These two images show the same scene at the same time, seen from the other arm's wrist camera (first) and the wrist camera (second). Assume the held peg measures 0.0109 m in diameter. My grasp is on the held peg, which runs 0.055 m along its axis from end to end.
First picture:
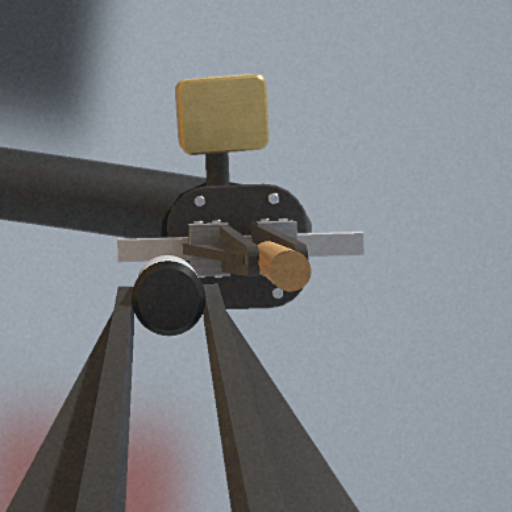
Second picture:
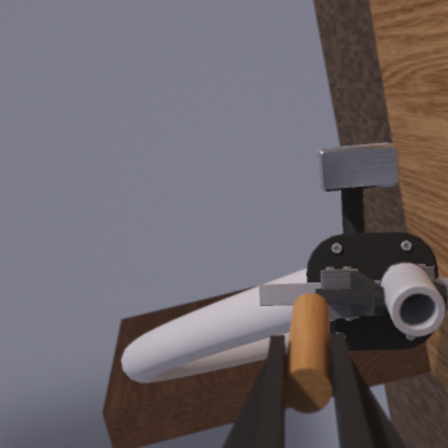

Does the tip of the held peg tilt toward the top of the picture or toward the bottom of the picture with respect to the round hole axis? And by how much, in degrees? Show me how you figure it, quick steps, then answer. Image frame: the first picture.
Tip at [290, 270]
50 mm back along its center line: [269, 258]
If it were straight, that would be at [263, 260]
The difference has a component of 2.0 px toward the top of the picture
At about 3.01 px/mm, that's 2.0 / 3.01 = 0.7 mm
Its rear end leans asin(0.7 / 50) = 1° that way, so its tip points toward the bottom of the picture
=> Down, 1 degree
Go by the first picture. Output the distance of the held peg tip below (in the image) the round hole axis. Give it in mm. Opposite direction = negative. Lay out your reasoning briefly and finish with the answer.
Tip at [290, 270], round hole at [167, 287]
Gap along the axis ≈ 4.6 mm
Pushed straight in, it lands at [293, 272]
Its miss has a component of 15.7 px toward the top of the picture
Scale that way ≈ 3.87 px/mm
Offset = 15.7 / 3.87 = 4.1 mm
=> -4.1
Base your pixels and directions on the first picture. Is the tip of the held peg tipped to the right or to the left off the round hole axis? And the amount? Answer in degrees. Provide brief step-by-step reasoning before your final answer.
Tip at [290, 270]
50 mm back along its center line: [269, 258]
If it were straight, that would be at [263, 260]
The difference has a component of 6.0 px to the right
At about 3.03 px/mm, that's 6.0 / 3.03 = 2.0 mm
Its rear end leans asin(2.0 / 50) = 2° that way, so its tip points to the left
=> Left, 2 degrees
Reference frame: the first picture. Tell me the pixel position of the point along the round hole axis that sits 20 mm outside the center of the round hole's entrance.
[166, 280]
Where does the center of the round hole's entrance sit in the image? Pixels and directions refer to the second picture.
[418, 311]
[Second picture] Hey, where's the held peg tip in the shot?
[310, 310]
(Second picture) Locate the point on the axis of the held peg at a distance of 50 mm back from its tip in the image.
[307, 381]
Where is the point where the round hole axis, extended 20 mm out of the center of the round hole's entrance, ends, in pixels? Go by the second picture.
[431, 335]
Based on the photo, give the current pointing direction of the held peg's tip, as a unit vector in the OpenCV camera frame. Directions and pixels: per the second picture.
[0.09, -0.21, 0.97]
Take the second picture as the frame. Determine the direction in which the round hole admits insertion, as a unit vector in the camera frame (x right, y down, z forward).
[0.05, -0.22, 0.97]
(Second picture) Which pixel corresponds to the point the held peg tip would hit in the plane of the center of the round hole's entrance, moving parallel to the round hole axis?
[310, 305]
